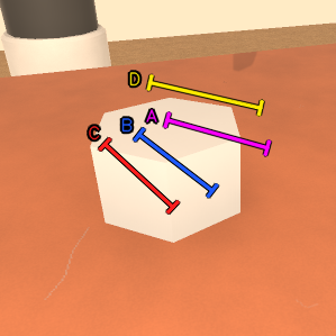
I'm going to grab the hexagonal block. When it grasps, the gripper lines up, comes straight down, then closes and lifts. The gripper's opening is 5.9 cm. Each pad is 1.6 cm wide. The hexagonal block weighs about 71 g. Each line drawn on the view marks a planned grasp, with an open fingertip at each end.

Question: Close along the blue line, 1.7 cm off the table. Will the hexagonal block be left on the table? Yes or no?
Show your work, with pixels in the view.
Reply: Open fingertips: [139, 134] and [212, 190]
Way in: clear.
The fingers overlap it by 1.6 cm from their tips.
Width at the pads: 5.1 cm
Once gripped, the pads press on it head-on.
Weight: about 71 g
Center of mass: [171, 162], 0.1 cm horizontally from the middle of where it's gripped
The pads can hold that.
Answer: No
